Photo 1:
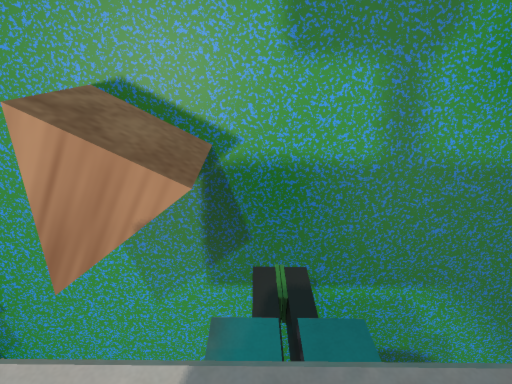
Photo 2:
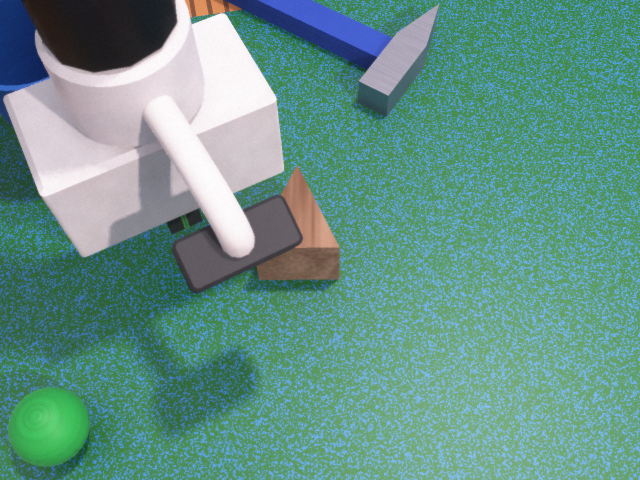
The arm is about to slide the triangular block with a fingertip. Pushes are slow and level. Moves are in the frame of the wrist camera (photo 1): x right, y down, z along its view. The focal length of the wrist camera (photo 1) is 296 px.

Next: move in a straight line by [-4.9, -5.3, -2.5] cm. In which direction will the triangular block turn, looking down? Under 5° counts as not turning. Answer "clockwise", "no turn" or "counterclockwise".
counterclockwise

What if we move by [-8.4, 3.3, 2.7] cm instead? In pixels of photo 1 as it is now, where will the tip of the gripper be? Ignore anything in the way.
[91, 330]

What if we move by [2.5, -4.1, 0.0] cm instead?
[346, 165]

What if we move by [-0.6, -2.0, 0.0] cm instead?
[261, 223]

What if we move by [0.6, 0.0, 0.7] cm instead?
[292, 270]

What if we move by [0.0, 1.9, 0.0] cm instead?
[278, 326]

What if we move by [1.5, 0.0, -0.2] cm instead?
[320, 277]
